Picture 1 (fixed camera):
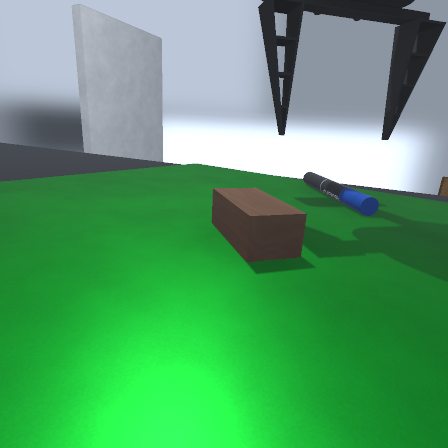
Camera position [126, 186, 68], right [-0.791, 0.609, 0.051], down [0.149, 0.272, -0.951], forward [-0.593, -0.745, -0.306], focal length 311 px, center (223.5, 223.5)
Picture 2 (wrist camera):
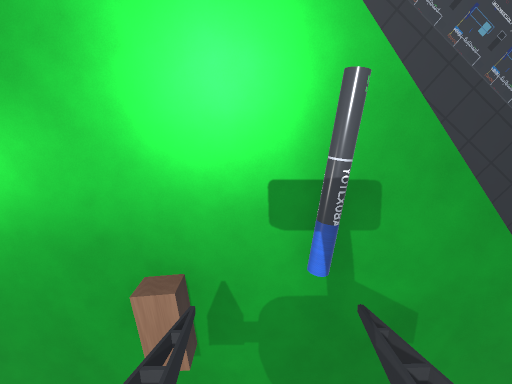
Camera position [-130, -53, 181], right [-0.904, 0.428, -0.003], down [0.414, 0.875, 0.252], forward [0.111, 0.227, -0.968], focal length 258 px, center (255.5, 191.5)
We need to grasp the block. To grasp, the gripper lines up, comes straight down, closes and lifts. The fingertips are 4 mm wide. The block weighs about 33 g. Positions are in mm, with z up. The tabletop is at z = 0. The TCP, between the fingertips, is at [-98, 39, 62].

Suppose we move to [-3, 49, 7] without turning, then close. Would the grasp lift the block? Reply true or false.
true

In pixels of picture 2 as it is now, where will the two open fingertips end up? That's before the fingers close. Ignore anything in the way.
[112, 315] and [222, 313]

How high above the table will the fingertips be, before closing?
7 mm
